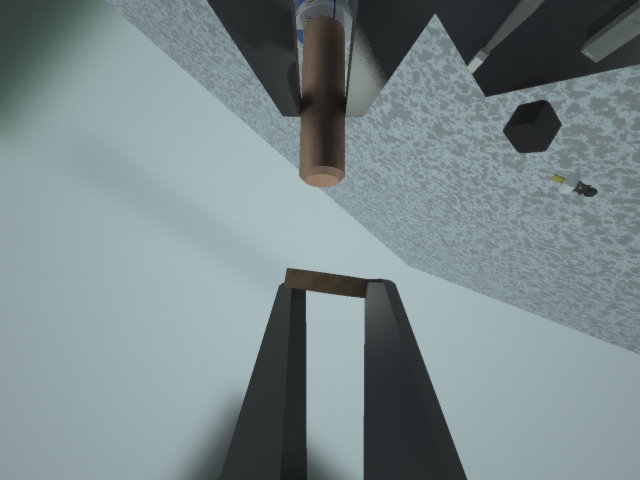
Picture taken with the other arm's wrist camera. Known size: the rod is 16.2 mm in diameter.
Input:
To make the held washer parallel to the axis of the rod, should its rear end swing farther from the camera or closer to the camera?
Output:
closer
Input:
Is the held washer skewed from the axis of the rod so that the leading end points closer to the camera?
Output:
yes
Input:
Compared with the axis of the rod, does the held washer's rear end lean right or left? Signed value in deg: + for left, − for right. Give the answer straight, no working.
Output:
7.2
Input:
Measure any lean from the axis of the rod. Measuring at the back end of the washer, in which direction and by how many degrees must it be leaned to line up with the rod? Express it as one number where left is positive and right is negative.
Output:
-7.2°
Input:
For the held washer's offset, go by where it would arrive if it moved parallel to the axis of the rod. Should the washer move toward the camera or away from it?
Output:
toward
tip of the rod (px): (321, 181)
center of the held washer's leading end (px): (330, 274)
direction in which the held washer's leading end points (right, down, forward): [0.14, -0.98, 0.12]
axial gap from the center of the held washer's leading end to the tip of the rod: 32.1 mm
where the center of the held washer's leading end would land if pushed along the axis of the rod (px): (331, 184)
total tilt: 8.6°
